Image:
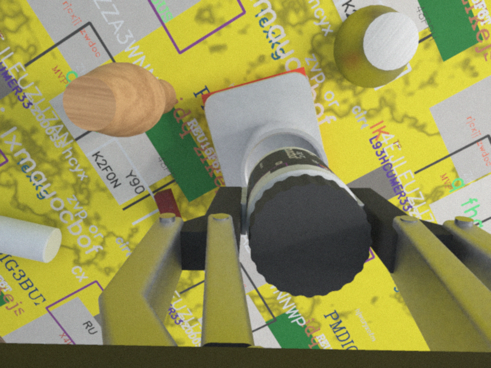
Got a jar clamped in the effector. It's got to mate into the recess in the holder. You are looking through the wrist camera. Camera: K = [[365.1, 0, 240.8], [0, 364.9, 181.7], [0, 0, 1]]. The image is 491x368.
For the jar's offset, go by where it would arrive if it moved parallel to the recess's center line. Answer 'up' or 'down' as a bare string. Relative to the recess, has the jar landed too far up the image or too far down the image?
up

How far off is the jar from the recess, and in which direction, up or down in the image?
1.9 mm up
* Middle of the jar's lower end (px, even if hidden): (288, 186)
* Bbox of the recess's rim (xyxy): [247, 134, 322, 207]
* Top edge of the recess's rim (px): (285, 134)
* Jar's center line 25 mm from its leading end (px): (294, 203)
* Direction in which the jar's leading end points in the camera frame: [0.03, -0.25, 0.97]

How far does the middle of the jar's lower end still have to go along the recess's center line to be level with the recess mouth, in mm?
Can't tell exactly when looking along the axis: about 21 to 43 mm. A side view would help.
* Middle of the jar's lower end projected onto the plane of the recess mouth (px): (281, 168)
